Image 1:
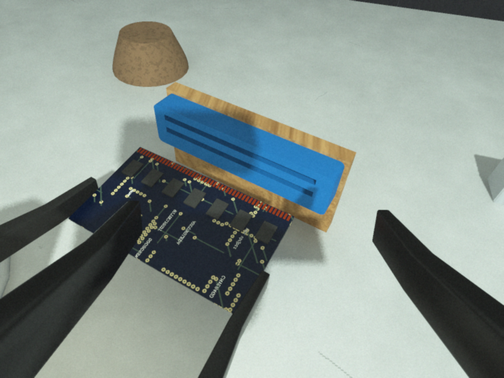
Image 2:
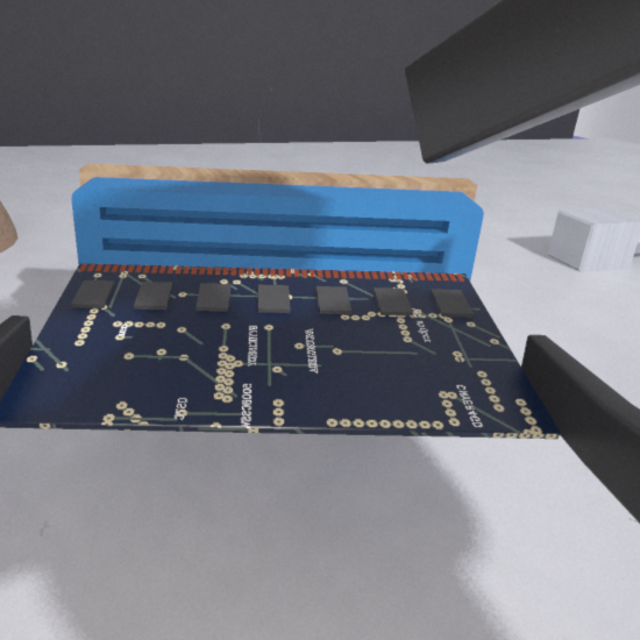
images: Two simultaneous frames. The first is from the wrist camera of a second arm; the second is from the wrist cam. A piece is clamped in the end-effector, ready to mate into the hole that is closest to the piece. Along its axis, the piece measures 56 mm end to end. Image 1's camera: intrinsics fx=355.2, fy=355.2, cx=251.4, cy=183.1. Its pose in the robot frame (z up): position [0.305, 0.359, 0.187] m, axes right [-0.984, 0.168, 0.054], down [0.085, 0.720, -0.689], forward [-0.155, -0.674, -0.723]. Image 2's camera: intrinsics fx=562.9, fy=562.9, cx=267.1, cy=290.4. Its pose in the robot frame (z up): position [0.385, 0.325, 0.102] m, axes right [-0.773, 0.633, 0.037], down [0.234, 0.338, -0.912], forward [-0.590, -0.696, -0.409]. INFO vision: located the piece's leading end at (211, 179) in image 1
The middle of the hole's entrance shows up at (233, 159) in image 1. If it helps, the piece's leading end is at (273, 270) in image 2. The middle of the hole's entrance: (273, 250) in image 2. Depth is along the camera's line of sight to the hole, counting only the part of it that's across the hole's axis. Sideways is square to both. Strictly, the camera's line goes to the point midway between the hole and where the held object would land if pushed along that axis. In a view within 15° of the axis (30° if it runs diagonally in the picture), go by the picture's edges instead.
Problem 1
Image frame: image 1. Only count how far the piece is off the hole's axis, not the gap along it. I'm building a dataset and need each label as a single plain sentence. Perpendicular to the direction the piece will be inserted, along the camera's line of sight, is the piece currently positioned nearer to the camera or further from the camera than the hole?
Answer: It is positioned nearer to the camera.
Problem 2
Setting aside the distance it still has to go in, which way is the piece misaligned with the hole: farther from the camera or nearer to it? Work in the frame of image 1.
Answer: Nearer
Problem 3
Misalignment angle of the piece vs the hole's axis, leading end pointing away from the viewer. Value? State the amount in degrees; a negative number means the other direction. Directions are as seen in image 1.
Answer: -6
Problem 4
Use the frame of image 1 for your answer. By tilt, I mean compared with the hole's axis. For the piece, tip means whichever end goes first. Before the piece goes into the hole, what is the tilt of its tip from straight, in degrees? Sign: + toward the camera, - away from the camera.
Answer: +6°
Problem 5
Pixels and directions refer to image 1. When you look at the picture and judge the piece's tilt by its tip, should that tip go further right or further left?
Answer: The tip should go further right.
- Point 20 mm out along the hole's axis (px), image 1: (214, 179)
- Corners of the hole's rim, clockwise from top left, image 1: (166, 127), (312, 191), (311, 196), (167, 132)
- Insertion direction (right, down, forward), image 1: [0.51, -0.60, 0.61]
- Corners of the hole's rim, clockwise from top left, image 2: (103, 237), (442, 251), (440, 263), (104, 250)
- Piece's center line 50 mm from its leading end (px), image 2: (277, 407)
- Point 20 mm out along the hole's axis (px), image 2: (272, 276)
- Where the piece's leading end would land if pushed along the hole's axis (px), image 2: (274, 241)
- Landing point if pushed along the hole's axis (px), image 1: (234, 155)
